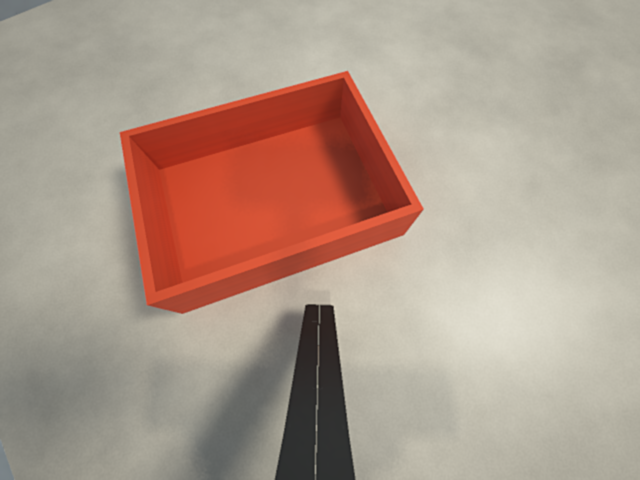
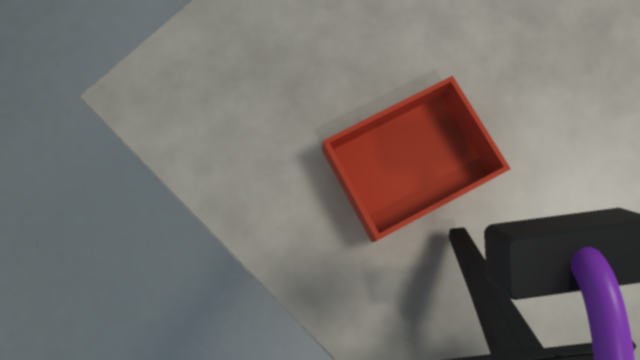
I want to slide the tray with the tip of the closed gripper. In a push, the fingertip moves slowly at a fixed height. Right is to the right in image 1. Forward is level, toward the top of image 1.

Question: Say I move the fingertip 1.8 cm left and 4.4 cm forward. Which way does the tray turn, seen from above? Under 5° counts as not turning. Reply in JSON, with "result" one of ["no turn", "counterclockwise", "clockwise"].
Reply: {"result": "no turn"}

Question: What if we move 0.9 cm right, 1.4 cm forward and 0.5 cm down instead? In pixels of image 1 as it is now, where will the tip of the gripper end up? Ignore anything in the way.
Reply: [337, 282]

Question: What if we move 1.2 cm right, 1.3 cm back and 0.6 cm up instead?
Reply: [347, 340]

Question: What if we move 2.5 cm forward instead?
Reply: [319, 256]

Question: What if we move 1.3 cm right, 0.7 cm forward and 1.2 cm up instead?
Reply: [349, 288]

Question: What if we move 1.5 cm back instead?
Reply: [319, 345]

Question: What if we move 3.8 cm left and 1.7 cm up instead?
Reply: [222, 305]
